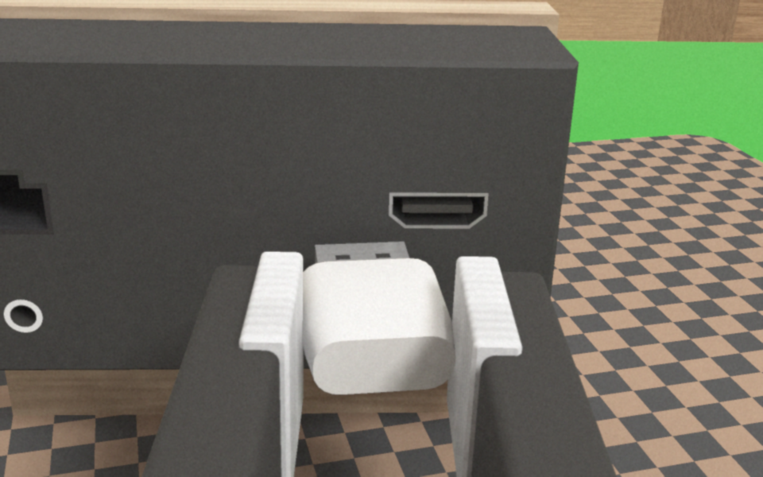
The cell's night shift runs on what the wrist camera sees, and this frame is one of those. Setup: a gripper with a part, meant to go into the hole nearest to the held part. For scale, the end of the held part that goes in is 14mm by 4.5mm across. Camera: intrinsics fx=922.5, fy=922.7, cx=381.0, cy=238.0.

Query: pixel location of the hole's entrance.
(438, 210)
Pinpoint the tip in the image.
(359, 254)
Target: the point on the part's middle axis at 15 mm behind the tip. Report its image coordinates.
(371, 308)
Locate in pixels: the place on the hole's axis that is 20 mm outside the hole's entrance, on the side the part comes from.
(452, 269)
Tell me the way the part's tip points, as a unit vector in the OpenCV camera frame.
[-0.14, -0.49, 0.86]
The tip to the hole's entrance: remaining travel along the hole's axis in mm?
3.9 mm
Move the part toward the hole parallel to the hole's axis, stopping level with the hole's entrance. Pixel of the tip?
(358, 244)
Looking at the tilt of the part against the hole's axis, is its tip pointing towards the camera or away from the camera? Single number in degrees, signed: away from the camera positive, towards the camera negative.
-5
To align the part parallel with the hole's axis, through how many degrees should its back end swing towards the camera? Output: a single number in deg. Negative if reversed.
5
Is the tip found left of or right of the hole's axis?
Left
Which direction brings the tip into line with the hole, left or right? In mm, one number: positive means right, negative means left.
13.4
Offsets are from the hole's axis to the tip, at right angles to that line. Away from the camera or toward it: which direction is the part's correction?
Toward the camera.
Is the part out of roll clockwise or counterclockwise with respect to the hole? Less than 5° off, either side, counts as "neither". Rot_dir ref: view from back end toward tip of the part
neither
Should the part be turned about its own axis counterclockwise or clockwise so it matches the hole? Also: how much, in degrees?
0°
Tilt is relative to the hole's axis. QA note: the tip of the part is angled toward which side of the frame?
Left
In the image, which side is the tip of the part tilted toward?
Left
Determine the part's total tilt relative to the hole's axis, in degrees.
7
